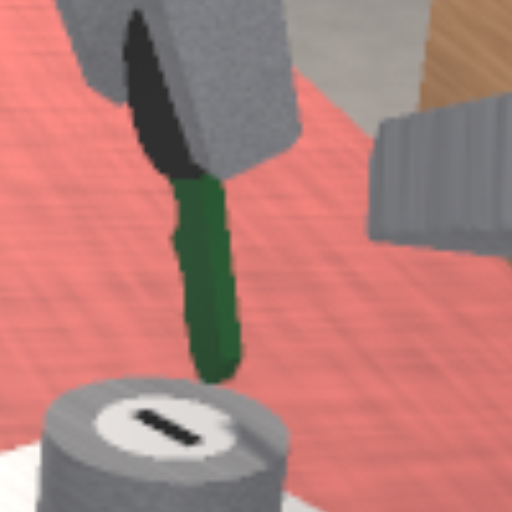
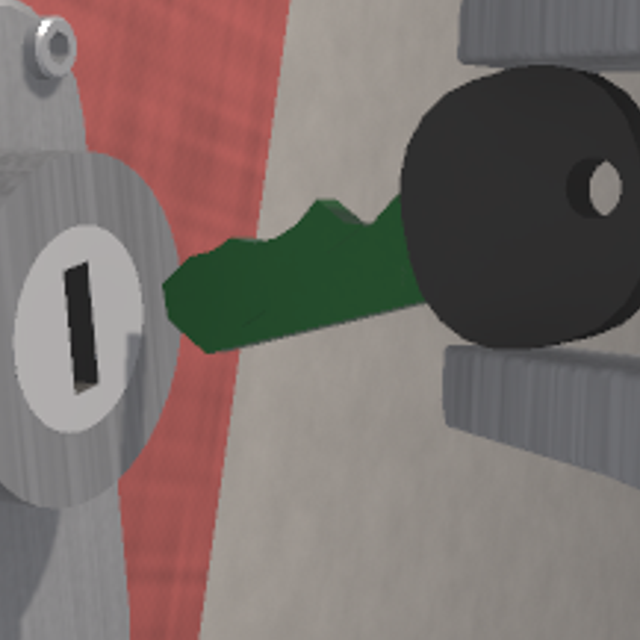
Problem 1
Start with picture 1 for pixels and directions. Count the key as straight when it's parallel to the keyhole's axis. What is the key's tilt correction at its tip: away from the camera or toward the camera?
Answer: The tip needs 11° away from the camera.
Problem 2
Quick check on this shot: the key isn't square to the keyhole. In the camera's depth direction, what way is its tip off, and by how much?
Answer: Toward the camera, 11°
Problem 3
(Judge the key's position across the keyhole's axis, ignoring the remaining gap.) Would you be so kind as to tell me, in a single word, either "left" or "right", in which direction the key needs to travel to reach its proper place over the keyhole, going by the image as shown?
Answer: left
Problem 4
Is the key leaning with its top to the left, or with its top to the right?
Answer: Top to the left
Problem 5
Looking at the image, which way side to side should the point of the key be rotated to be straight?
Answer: Left
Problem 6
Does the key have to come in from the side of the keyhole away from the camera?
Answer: Yes
